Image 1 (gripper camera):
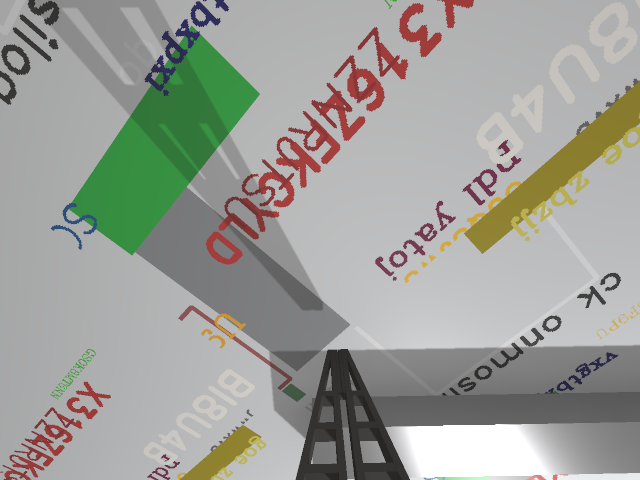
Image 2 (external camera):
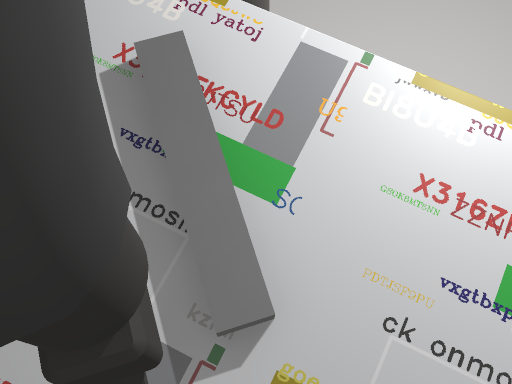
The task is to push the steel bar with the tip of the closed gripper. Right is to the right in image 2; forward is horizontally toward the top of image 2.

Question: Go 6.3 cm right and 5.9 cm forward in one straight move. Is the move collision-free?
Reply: No
